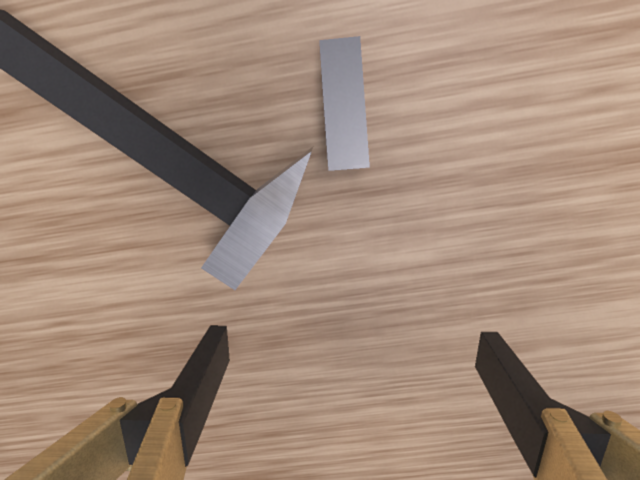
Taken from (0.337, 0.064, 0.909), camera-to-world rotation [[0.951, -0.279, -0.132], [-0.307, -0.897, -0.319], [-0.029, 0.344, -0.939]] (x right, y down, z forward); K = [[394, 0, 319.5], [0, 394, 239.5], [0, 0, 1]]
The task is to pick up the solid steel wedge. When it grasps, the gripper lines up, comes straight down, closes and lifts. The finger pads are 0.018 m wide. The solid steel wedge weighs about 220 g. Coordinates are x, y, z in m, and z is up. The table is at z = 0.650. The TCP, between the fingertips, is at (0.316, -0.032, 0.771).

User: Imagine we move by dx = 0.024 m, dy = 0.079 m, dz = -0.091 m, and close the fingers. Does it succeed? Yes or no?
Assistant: No

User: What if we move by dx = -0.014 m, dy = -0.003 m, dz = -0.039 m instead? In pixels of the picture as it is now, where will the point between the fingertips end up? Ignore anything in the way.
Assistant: (324, 312)

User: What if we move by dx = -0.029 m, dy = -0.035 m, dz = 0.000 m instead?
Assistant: (313, 424)

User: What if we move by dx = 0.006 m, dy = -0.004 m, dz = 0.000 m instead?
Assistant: (367, 351)

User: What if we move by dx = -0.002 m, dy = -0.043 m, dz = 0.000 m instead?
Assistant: (373, 424)

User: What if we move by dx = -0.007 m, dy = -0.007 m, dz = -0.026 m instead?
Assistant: (339, 330)

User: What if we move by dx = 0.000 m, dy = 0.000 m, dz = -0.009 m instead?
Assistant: (350, 333)

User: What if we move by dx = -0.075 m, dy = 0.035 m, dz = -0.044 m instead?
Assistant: (189, 275)

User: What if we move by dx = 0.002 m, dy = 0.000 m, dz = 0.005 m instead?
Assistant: (356, 352)
